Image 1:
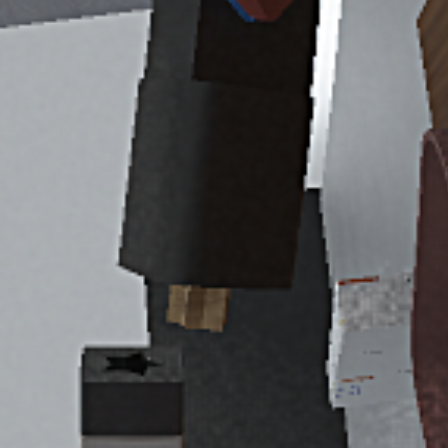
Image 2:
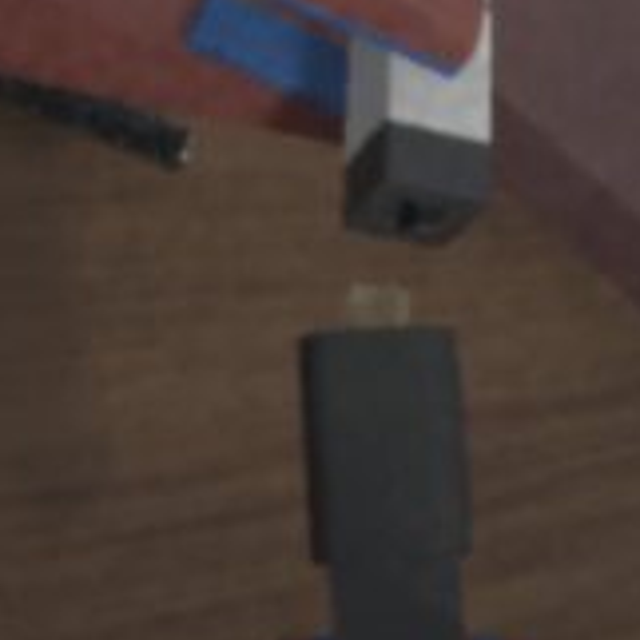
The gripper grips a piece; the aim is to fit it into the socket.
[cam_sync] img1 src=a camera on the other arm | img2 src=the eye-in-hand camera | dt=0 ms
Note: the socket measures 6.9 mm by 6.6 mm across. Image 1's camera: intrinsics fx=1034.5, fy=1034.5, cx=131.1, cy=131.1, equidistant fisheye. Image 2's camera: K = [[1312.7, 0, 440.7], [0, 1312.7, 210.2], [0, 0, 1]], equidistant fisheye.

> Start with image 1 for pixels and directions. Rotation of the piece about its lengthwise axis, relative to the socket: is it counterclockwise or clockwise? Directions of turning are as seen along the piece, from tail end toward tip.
counterclockwise
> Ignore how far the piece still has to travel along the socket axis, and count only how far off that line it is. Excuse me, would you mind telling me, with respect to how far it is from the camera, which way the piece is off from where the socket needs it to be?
Too near the camera
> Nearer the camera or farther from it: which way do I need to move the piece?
Farther from it.
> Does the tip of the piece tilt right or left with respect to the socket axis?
left
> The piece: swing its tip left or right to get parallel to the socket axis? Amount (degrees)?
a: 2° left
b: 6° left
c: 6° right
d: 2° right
c
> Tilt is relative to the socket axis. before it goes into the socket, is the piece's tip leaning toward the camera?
yes
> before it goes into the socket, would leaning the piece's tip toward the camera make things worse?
yes
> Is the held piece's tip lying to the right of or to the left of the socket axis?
right
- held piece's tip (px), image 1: [198, 325]
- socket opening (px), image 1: [131, 363]
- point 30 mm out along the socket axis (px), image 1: [131, 73]
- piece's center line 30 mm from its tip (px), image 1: [232, 30]
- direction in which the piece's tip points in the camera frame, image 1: [-0.11, 0.99, 0.00]
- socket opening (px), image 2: [414, 217]
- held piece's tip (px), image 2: [373, 290]
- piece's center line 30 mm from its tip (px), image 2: [398, 625]
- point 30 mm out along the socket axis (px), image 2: [408, 557]
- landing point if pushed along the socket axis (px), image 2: [375, 244]
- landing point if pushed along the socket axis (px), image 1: [197, 366]
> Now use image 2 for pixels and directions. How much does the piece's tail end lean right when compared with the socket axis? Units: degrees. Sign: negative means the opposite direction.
5
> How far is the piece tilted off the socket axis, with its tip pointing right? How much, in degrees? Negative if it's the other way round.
-5
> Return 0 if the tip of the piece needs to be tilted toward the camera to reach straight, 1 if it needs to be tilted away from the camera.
1
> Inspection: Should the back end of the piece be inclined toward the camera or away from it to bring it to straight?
The back end should be inclined 9° toward the camera.
